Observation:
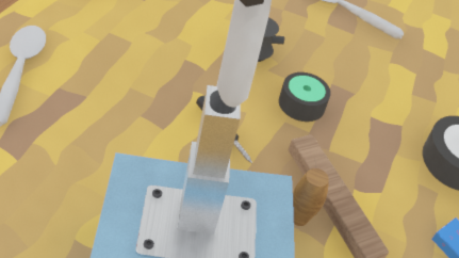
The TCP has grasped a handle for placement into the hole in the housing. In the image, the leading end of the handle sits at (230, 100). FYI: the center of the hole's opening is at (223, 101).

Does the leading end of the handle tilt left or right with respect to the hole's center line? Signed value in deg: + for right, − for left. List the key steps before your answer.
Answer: Leading end at (230, 100)
30 mm back along its center line: (248, 20)
If it were straight, that would be at (246, 24)
The difference has a component of 1.9 px right
At about 3.42 px/mm, that's 1.9 / 3.42 = 0.6 mm
Its upper end leans asin(0.6 / 30) = 1° that way, so its leading end points left
Answer: -1
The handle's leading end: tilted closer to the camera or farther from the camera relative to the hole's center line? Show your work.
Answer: If it were straight, the handle would be seen about 48° from end-on
It's seen about 52° from end-on
Its upper end leans 52 - 48 = 4° farther from the camera, so its leading end points closer to the camera
Answer: Closer
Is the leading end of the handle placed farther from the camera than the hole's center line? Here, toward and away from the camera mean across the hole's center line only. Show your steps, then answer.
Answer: Leading end at (230, 100), hole at (223, 101)
Gap along the axis ≈ 27.9 mm
Pushed straight in, it lands at (217, 157)
Its miss has a component of 55.3 px closer to the camera
Scale that way ≈ 1.91 px/mm
Offset = 55.3 / 1.91 = 29.0 mm
Answer: No
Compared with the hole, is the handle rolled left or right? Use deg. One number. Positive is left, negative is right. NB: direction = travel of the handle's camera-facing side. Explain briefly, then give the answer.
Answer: Across its leading end, its midline runs from (223, 101) to (236, 98)
Matched to the hole, that would run from (222, 98) to (237, 101)
So it's rolled about 35° right
Answer: -35
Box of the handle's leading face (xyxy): [220, 93, 239, 106]
